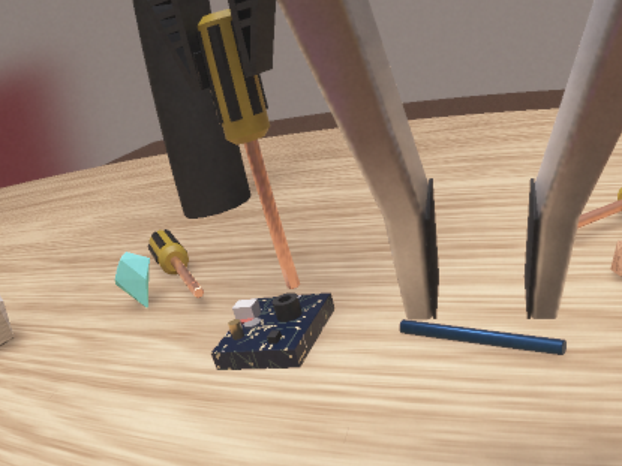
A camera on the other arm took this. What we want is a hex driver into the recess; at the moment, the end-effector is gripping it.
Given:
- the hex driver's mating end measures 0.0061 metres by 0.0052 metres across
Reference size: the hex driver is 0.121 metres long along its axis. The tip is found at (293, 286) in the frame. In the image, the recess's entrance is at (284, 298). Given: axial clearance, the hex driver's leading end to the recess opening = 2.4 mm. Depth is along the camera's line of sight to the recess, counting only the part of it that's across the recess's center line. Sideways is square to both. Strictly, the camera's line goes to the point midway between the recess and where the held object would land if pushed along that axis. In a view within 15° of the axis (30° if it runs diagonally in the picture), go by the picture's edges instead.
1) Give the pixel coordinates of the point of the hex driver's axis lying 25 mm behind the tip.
(277, 234)
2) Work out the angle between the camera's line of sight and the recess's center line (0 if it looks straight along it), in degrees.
66.9
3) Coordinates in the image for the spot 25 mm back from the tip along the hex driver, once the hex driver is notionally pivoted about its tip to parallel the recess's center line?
(279, 234)
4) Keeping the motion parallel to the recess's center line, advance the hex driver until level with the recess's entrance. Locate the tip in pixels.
(295, 291)
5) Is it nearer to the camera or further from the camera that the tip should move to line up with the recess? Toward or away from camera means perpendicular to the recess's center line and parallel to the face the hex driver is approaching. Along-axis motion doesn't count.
Nearer
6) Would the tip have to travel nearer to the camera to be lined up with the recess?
Yes
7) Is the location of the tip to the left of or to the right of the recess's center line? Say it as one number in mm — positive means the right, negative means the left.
5.4
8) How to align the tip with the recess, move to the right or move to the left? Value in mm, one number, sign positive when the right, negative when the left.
-5.4
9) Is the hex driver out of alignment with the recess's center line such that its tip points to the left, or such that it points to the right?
Right
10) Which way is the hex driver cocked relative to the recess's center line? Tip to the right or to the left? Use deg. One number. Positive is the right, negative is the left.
2.3
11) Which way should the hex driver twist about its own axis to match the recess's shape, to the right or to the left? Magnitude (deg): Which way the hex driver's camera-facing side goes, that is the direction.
Can't tell exactly from this view: probably between 45.0 degrees left and 7.0 degrees right. A closer look or another angle would help.
